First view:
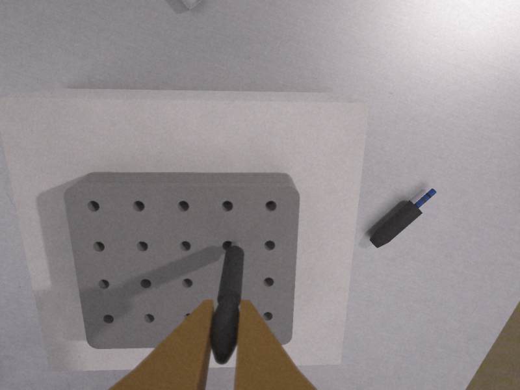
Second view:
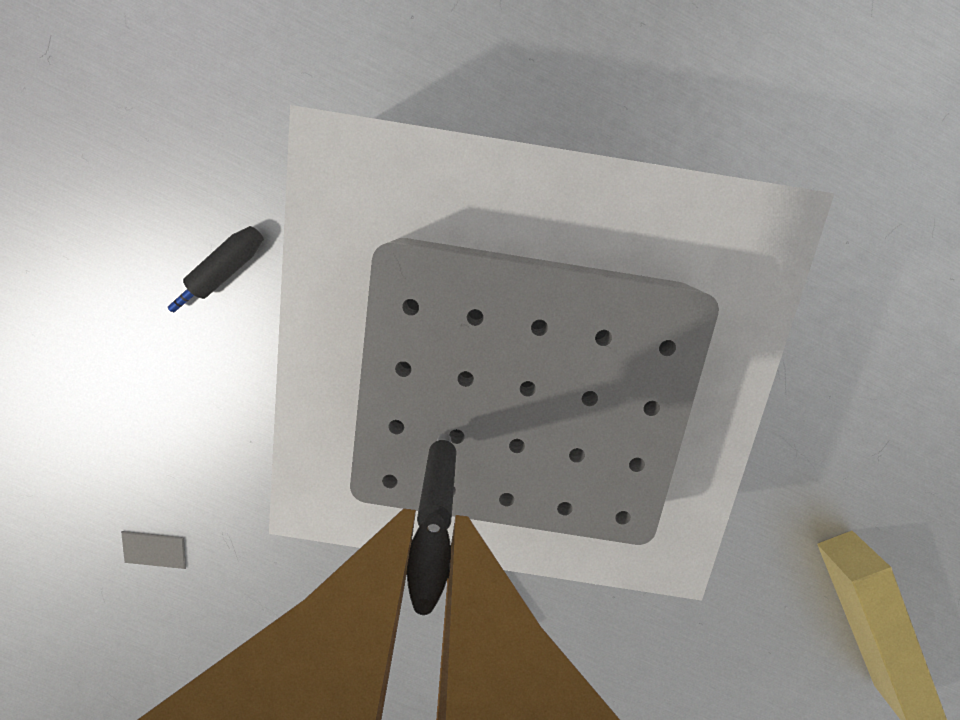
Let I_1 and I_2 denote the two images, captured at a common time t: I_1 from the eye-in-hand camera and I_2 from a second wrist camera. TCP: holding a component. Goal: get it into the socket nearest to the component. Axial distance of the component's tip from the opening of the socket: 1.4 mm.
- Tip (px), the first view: (235, 245)
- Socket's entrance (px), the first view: (227, 245)
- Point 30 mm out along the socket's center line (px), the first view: (224, 290)
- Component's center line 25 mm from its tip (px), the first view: (231, 280)
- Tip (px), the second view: (444, 439)
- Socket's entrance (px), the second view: (456, 436)
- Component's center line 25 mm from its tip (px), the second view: (437, 490)
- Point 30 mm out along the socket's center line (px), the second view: (445, 496)
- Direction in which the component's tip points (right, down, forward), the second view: [-0.01, -0.31, 0.95]
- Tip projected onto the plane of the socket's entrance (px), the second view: (444, 437)
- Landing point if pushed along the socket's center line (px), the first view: (235, 244)
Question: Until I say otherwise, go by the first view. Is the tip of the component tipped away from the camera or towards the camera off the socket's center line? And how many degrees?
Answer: 1 deg away
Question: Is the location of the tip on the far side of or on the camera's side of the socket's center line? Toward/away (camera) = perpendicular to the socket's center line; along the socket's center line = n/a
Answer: Camera's side
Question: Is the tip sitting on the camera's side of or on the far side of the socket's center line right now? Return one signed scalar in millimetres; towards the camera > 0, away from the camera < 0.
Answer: 0.9
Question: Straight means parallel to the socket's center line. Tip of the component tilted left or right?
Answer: Right
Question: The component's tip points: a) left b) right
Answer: b
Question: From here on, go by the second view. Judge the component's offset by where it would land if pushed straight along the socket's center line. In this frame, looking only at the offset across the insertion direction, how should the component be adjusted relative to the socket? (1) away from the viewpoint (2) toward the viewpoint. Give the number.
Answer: 2
